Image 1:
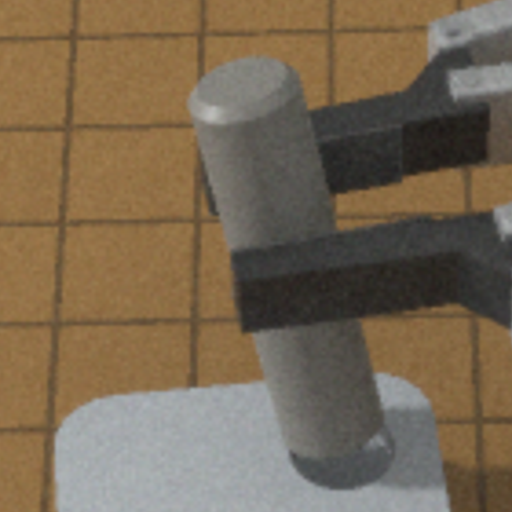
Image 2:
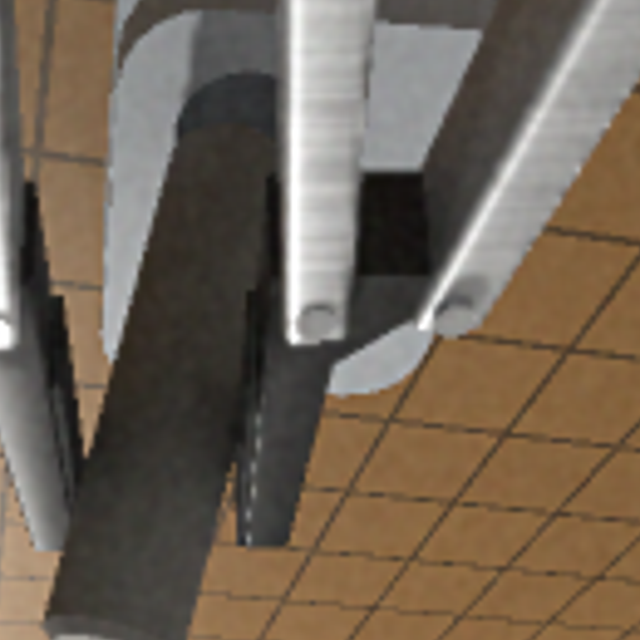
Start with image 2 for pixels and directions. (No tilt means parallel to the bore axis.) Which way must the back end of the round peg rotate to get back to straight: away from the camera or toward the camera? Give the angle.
Toward the camera, 8°
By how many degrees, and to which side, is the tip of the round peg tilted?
15° to the right
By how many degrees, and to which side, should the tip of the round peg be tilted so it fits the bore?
15° to the left
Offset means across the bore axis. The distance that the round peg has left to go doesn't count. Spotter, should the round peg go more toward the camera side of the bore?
Yes
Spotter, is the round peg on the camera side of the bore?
No
